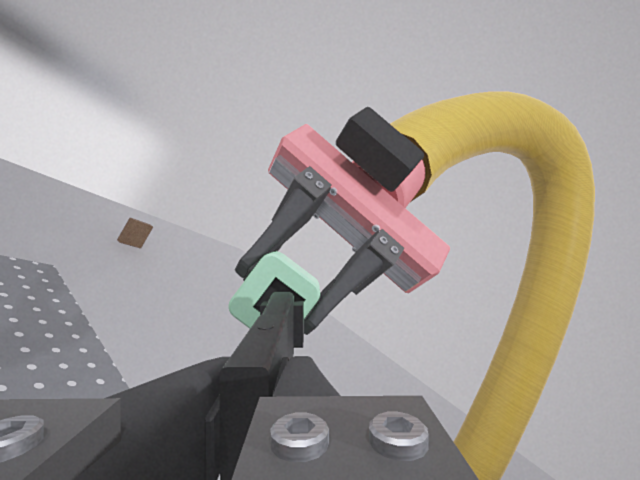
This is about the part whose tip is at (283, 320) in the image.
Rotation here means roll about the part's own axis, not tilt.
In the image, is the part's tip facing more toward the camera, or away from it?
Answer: away
